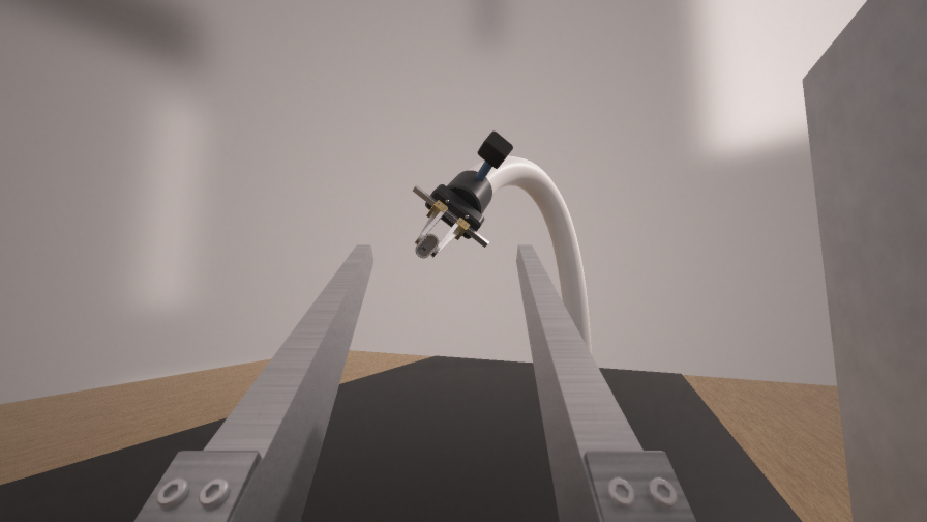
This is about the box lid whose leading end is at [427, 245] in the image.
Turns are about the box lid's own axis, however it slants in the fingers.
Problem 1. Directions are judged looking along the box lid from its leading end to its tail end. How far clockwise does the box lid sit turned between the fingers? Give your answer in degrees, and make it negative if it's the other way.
4

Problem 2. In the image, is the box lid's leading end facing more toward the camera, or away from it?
toward
